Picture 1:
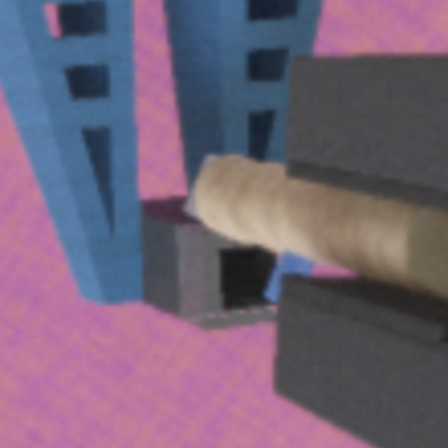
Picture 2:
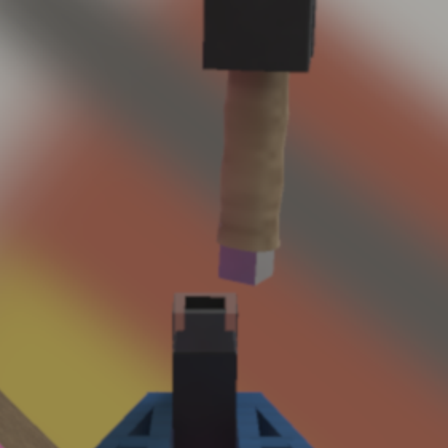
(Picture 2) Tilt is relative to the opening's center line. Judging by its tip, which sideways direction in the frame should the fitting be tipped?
Right

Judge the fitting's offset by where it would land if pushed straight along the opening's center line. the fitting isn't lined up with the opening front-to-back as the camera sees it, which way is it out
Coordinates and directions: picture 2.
forward, toward the camera

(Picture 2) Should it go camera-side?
No.

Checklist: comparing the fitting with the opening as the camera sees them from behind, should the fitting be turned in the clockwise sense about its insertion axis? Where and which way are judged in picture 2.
No

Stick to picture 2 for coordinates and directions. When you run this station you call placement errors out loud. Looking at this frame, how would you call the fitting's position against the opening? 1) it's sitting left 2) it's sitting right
2

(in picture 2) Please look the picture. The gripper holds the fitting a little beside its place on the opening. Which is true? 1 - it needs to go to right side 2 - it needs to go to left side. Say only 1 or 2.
2

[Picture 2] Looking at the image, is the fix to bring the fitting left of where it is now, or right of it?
The fix is to bring it left.

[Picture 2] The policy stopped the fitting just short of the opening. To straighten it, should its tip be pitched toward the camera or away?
Its tip should be pitched toward the camera.

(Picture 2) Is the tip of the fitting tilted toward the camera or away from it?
away

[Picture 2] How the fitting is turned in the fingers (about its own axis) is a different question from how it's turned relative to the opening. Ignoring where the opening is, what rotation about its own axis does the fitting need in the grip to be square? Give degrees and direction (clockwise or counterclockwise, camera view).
21.5° counterclockwise

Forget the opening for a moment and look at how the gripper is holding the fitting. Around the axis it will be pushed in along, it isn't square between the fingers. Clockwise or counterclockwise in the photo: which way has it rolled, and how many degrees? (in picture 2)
clockwise, 21.5 degrees
